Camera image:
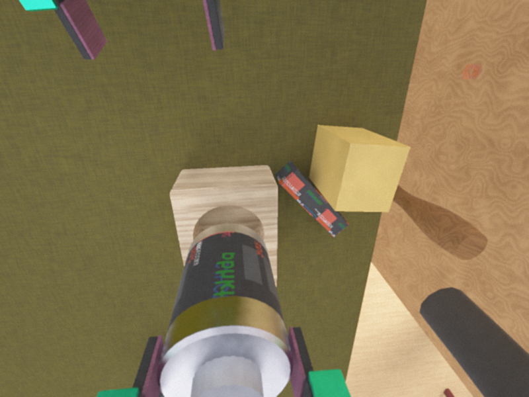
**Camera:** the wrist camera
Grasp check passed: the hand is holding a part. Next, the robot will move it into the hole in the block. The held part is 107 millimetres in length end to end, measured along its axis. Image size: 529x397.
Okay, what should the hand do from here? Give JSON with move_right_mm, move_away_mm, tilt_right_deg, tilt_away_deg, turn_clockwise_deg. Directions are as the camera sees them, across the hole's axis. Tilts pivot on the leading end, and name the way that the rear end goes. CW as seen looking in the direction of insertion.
{"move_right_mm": 0.6, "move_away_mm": 0.0, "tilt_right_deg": 0, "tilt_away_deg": 3, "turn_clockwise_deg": 0}

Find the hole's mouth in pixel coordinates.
[229, 236]

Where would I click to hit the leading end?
[228, 256]

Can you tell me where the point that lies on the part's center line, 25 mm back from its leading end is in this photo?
[228, 277]

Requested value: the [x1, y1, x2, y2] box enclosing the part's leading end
[190, 224, 264, 285]

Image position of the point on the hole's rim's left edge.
[192, 237]

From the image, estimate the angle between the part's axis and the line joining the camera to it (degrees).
35.8

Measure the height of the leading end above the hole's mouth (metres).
0.028

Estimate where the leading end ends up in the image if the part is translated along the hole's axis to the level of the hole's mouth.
[228, 236]

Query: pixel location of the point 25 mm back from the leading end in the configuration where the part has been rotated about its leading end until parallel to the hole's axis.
[228, 278]
